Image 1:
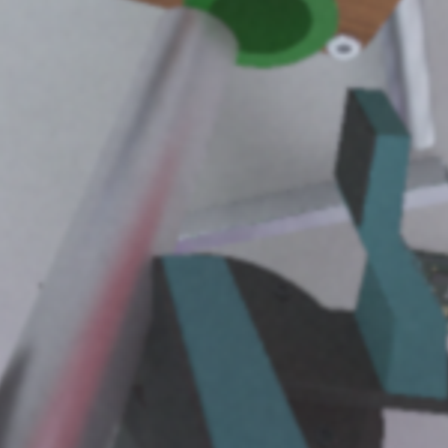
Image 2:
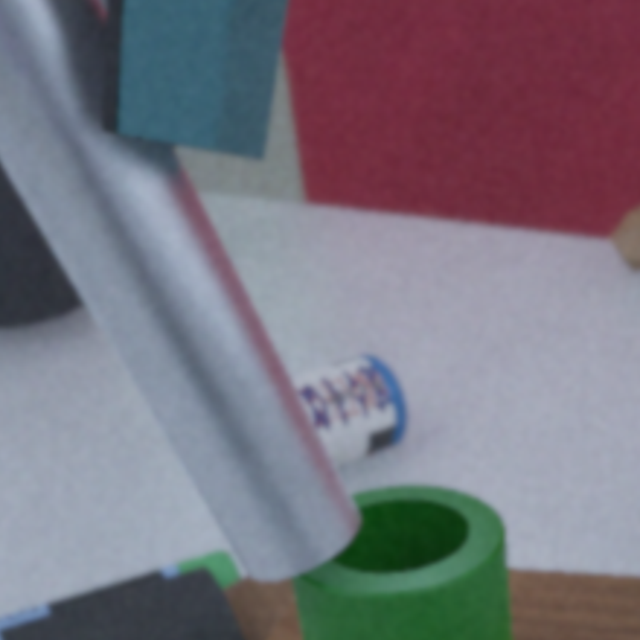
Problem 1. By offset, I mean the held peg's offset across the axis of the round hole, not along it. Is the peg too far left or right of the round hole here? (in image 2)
left
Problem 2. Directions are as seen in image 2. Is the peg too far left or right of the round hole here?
left
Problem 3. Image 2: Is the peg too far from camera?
No
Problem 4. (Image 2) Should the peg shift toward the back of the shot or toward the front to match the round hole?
Toward the back
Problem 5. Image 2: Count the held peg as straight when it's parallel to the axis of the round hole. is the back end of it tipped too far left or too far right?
left
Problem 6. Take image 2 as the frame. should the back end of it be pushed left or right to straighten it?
right
